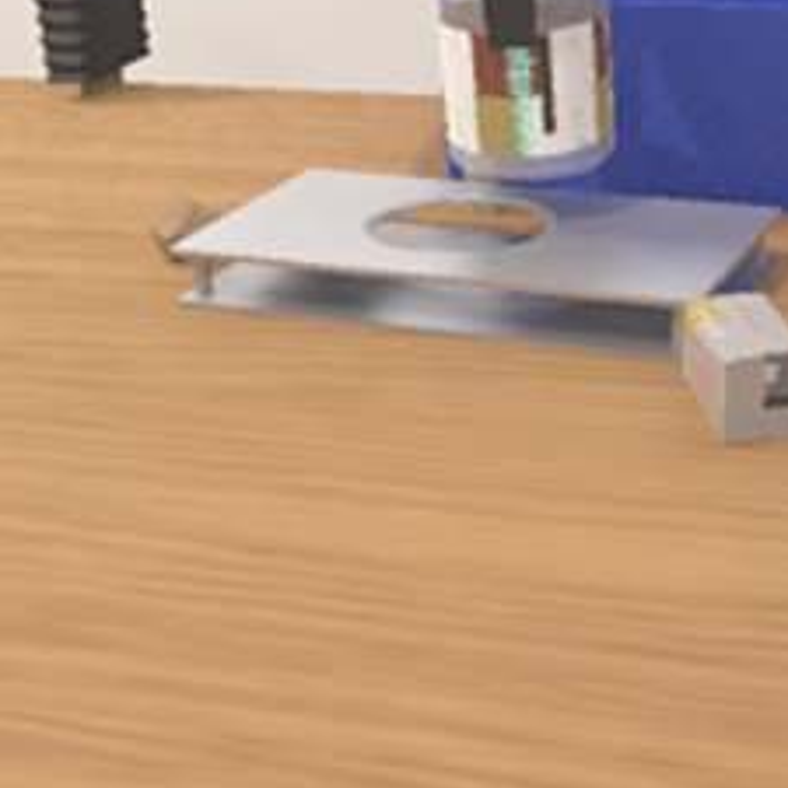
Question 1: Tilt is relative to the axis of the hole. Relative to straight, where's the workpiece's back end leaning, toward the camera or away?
It's leaning toward the camera.
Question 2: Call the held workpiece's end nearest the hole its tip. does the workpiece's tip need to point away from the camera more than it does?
no
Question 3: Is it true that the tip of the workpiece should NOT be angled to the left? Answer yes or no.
no
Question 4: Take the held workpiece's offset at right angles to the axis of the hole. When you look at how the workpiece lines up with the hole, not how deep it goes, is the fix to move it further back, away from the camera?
No
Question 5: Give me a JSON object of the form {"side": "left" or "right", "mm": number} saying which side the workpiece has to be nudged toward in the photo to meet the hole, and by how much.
{"side": "left", "mm": 21.0}
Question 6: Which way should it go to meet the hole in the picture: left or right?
Left
